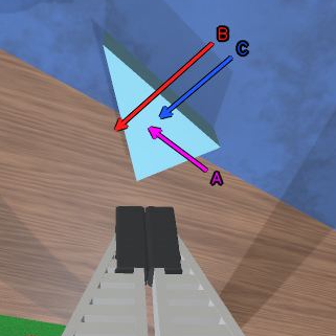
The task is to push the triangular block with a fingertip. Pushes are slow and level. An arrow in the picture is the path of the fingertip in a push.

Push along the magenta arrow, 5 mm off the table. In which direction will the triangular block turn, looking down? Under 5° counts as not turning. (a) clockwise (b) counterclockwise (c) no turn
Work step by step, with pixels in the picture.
The push goes from [205, 170] to [150, 128].
In the picture, it goes mostly left.
The center of mass is at [154, 120]. Projected to the push's height, it's at [154, 115].
The push's line passes below the center of mass.
Pushing left, below the center of mass, turns it clockwise.
Answer: a
